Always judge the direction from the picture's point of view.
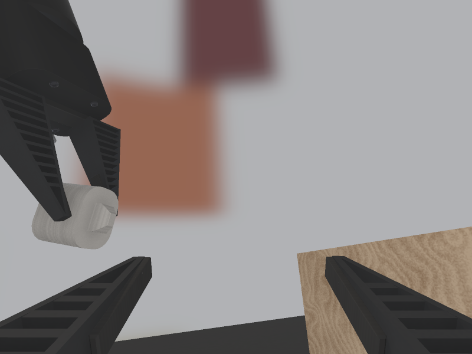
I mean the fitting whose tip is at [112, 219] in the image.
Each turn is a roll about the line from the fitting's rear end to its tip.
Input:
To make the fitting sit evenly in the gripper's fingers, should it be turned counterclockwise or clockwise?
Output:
counterclockwise
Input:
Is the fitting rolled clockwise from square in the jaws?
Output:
yes
